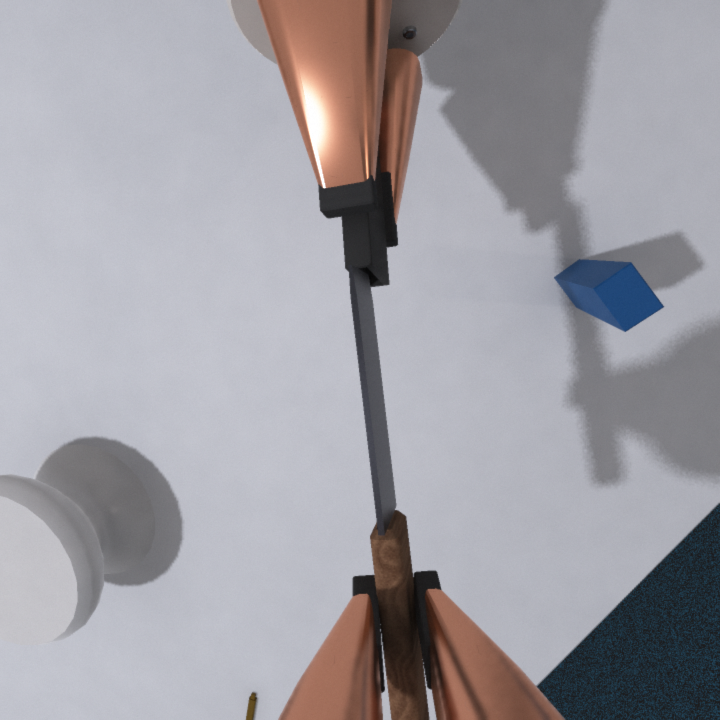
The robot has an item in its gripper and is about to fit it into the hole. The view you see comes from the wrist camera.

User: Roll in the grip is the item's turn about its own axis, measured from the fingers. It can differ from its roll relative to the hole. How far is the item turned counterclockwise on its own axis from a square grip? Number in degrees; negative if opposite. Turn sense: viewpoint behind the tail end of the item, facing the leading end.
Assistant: 12

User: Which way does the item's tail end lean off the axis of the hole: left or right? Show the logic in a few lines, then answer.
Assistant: Leading end at (359,270)
50 mm back along its center line: (379,446)
If it were straight, that would be at (372,450)
The difference has a component of 7.5 px right
At about 3.6 px/mm, that's 7.5 / 3.6 = 2.1 mm
Its tail end leans asin(2.1 / 50) = 2° that way, so its leading end points left
Final answer: right

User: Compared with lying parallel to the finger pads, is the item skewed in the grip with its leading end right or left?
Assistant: left

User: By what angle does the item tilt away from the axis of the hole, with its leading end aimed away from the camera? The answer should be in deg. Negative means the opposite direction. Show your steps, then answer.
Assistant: If it were straight, the item would be seen about 76° from end-on
It's seen about 81° from end-on
Its tail end leans 81 - 76 = 5° away from the camera, so its leading end points toward the camera
Final answer: -5

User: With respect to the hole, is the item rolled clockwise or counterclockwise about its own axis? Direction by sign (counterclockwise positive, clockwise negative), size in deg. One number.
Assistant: -1

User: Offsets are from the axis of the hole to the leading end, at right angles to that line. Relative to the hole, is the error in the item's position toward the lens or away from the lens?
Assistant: Toward the lens

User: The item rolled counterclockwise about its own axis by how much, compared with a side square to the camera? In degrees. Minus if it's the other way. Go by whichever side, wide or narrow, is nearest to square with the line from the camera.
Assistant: 11

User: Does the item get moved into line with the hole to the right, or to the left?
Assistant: right

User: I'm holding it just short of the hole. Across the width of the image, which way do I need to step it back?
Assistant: To the right.
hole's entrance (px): (369,277)
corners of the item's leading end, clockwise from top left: (348,265), (351,264), (368,274), (365,274)
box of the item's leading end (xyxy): [348, 264, 368, 274]
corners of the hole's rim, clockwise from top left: (352,269), (367,267), (383,284), (371,286)
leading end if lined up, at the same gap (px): (369,281)
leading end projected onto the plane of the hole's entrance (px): (358,265)
